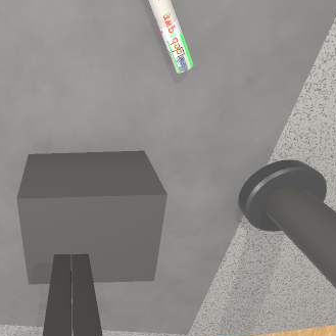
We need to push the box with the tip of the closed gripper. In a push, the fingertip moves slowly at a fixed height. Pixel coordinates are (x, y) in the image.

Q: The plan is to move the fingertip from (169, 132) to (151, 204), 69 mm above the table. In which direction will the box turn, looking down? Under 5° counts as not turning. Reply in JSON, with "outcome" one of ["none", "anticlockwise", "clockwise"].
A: {"outcome": "clockwise"}

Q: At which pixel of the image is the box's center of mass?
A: (88, 214)
